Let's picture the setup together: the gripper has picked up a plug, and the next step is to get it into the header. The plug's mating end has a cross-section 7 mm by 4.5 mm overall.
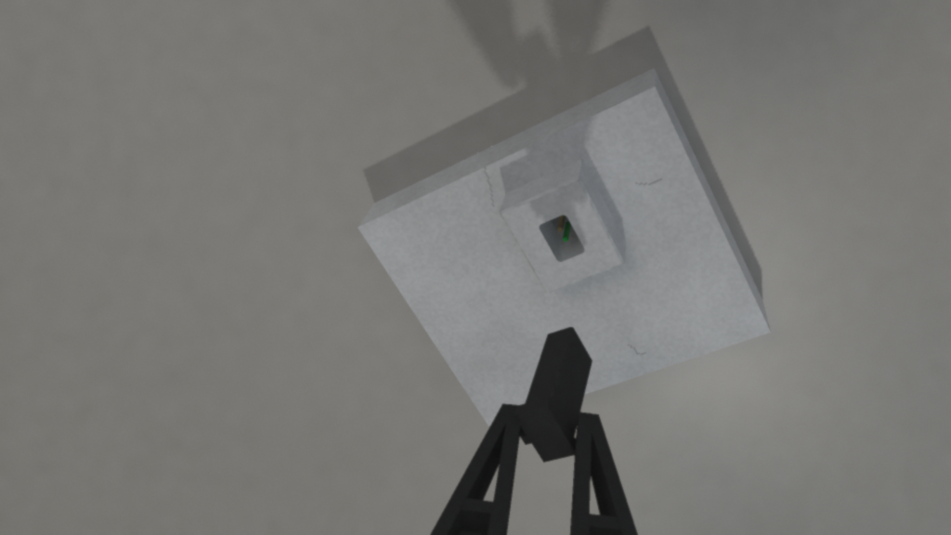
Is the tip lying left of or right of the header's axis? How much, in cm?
right, 0.40 cm

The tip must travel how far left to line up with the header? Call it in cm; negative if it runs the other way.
0.40

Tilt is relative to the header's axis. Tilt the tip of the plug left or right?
Left

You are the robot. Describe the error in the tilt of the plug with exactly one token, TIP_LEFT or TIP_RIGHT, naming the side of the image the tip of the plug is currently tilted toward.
TIP_RIGHT

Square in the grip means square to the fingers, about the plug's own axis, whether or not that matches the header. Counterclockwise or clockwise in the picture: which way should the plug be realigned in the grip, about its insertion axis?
clockwise

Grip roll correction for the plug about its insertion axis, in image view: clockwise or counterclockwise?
clockwise

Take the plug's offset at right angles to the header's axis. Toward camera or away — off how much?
9.3 mm away from the camera.

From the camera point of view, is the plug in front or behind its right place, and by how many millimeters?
Behind, 9.3 mm

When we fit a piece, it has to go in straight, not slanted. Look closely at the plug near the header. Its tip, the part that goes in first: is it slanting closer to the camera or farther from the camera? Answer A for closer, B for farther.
A

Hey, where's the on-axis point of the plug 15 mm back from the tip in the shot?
(551, 411)

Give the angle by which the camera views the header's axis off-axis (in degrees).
27°

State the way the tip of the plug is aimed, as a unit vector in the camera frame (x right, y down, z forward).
[0.26, -0.50, 0.83]

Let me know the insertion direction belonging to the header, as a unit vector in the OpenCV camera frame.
[0.18, -0.48, 0.86]

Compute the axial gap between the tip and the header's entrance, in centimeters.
1.69 cm

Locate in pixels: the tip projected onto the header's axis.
(552, 290)
